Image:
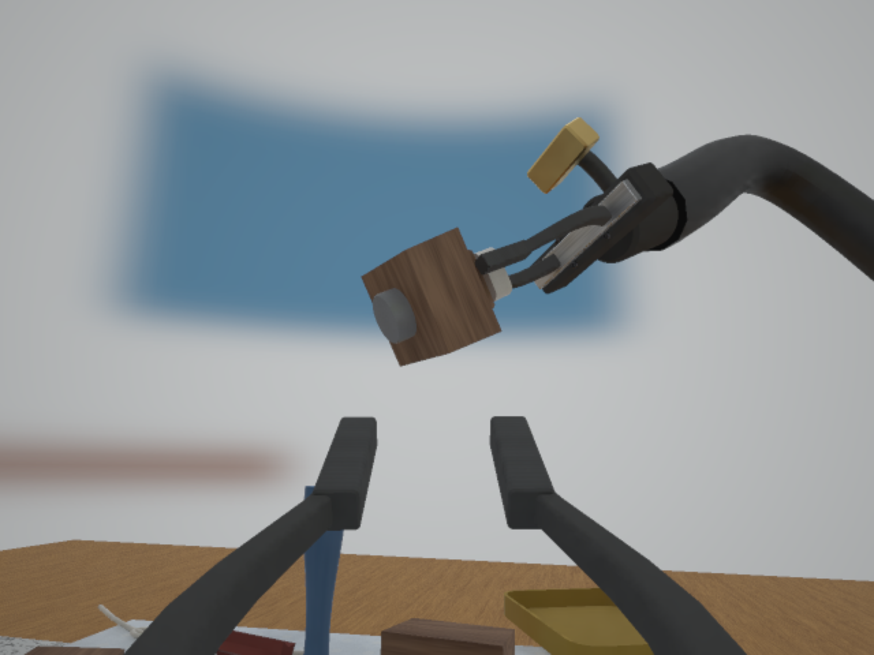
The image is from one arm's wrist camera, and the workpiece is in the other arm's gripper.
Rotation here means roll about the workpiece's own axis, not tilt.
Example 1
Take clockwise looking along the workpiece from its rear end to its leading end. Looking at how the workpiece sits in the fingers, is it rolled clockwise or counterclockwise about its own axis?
counterclockwise

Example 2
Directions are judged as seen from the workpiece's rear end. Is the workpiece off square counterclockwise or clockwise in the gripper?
counterclockwise

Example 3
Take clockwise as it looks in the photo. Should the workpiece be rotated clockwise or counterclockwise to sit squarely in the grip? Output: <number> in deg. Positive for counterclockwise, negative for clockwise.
17

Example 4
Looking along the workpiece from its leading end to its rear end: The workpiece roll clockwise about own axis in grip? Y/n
yes
